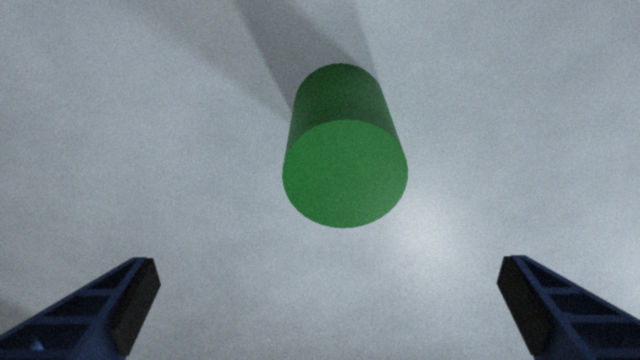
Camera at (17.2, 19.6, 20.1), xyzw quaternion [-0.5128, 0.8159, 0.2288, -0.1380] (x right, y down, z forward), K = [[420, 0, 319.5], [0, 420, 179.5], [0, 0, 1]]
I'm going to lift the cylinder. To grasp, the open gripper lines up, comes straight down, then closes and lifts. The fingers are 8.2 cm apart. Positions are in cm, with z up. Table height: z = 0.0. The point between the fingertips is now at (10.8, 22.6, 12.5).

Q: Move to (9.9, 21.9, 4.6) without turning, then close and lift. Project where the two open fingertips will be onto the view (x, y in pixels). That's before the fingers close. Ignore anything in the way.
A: (250, 144) and (451, 142)

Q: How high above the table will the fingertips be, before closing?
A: 4.6 cm

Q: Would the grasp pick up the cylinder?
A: Yes

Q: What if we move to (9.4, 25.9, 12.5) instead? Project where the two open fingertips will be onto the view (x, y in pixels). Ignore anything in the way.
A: (90, 344) and (387, 343)

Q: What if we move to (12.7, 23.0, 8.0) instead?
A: (159, 133) and (420, 131)

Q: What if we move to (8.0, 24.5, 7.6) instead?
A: (206, 246) and (421, 244)

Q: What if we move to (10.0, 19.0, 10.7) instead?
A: (306, 202) and (614, 200)

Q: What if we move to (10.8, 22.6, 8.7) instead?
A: (198, 187) and (456, 185)

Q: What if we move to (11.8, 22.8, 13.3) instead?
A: (108, 269) and (489, 267)

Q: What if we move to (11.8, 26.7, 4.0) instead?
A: (133, 146) and (325, 144)

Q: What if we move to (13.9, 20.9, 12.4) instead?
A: (130, 136) and (541, 132)
